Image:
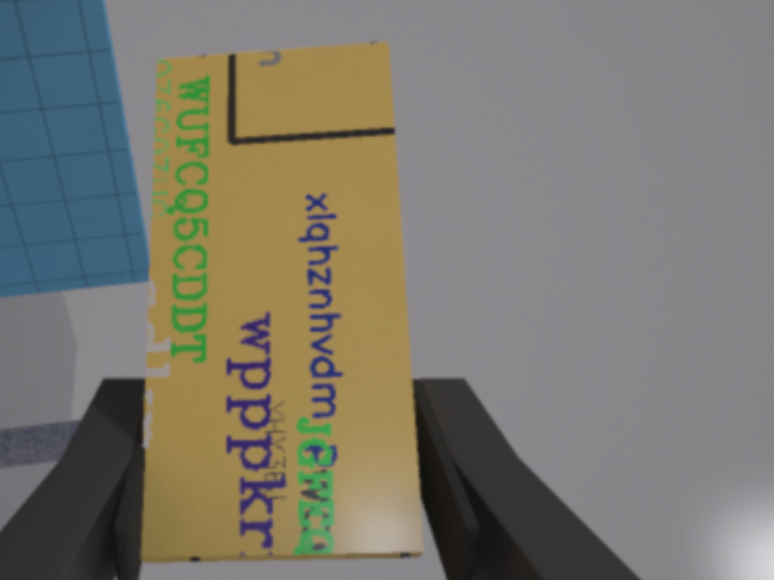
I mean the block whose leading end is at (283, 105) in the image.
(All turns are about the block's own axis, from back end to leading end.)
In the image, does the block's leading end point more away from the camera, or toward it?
away
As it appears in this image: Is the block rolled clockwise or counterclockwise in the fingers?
counterclockwise
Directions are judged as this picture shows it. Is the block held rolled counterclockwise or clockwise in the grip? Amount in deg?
9° counterclockwise
